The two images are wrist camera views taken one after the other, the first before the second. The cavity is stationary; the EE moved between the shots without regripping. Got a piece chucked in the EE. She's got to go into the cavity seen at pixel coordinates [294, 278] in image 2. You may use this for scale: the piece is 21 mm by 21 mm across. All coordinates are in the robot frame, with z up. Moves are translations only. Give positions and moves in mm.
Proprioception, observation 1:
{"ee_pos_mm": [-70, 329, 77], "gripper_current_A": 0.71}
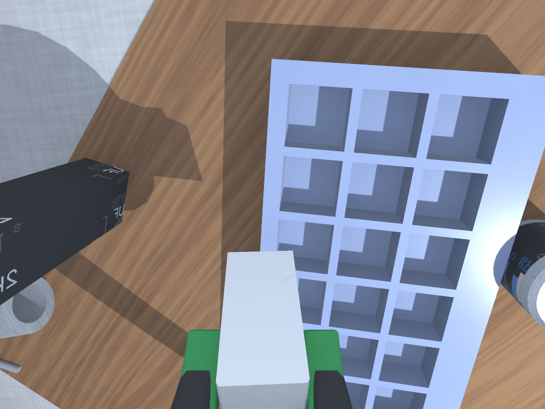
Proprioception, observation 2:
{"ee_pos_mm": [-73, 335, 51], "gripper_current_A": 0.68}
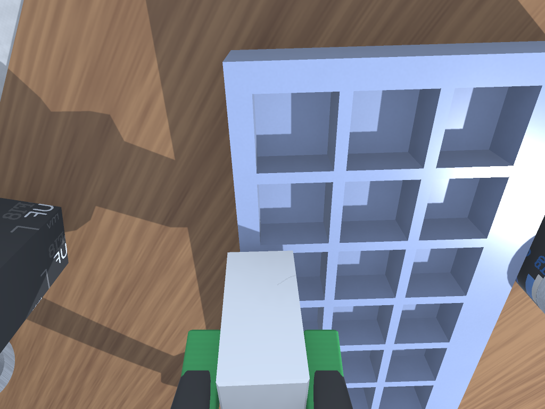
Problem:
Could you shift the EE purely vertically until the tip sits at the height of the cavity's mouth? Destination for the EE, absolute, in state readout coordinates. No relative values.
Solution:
[-73, 335, 49]

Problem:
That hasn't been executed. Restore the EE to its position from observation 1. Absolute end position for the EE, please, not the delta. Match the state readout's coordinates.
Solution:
[-70, 329, 77]
